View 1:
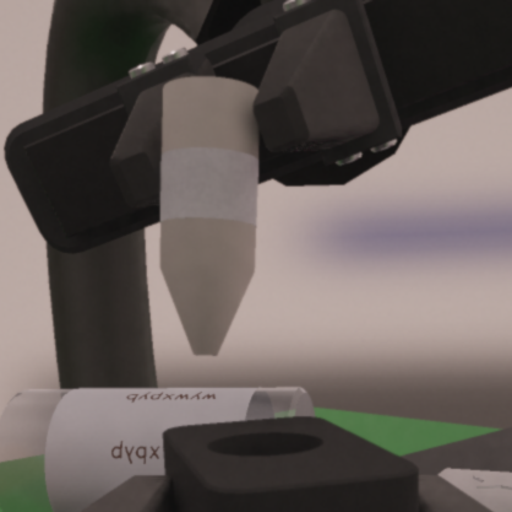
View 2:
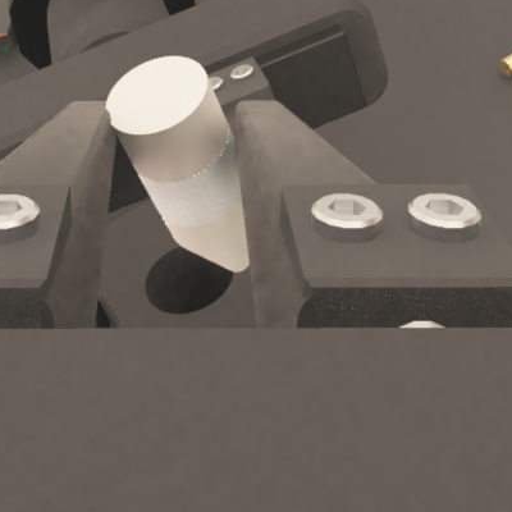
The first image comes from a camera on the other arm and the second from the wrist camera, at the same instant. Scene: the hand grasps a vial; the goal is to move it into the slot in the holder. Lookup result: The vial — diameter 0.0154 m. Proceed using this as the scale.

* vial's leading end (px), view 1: (205, 355)
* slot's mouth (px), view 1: (265, 443)
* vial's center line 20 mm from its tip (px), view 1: (208, 230)
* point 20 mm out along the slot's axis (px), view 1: (259, 309)
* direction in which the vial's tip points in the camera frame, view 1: [-0.03, 1.00, 0.09]
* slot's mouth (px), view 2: (189, 276)
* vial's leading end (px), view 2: (238, 262)
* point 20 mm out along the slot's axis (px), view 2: (157, 201)
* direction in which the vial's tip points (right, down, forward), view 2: [0.32, 0.71, 0.62]
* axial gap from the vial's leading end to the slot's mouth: 12 mm
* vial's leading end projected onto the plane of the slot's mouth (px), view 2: (256, 309)
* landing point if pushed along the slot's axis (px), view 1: (209, 429)
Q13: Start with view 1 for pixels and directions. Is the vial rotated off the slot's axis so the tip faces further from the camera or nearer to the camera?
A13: nearer
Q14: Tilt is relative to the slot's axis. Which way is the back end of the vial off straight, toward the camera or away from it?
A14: Away from the camera, by 6.1°.
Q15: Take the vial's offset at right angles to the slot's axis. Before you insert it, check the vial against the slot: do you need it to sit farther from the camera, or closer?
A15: Closer
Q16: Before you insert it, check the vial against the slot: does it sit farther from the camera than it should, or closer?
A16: Farther
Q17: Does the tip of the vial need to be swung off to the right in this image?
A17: Yes.
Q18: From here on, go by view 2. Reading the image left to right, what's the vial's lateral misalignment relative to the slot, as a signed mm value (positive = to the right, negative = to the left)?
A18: +9 mm
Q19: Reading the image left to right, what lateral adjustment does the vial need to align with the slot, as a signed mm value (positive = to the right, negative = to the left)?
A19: -9 mm
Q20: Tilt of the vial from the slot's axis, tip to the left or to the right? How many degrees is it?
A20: 4.0° right
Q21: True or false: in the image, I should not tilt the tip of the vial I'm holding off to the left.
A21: False
